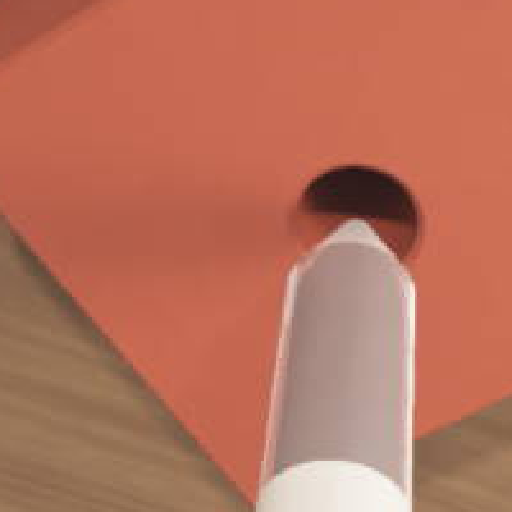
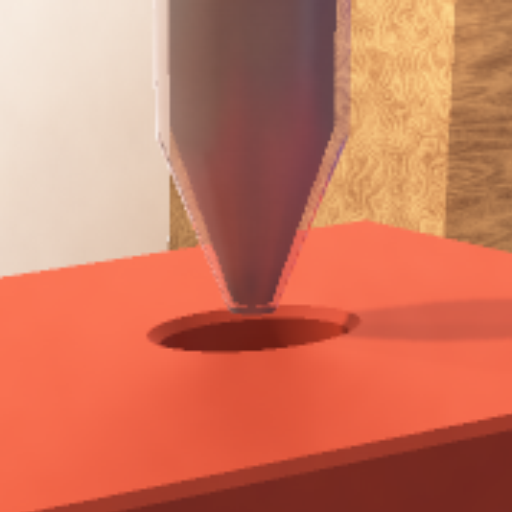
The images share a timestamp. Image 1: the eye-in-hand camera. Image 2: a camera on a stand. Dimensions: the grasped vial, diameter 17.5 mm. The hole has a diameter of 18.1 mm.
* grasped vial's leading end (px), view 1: (355, 232)
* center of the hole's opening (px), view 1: (356, 227)
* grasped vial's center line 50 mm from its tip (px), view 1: (337, 466)
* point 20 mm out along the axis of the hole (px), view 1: (348, 300)
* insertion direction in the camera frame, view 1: [-0.01, -0.65, 0.76]
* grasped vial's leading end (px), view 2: (252, 310)
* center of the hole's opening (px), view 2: (253, 327)
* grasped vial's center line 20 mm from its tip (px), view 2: (251, 86)
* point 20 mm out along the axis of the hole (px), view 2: (237, 105)
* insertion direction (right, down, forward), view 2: [0.07, 0.91, 0.40]
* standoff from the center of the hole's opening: 1.6 mm
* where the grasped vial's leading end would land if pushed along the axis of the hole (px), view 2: (253, 327)
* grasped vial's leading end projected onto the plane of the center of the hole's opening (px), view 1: (356, 226)
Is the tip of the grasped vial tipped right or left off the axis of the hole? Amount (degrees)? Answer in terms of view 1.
left, 1°
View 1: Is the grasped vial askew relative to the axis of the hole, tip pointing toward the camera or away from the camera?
toward
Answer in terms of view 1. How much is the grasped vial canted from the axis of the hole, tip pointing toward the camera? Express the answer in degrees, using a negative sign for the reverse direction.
4
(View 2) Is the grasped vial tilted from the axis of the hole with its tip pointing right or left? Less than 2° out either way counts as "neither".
left
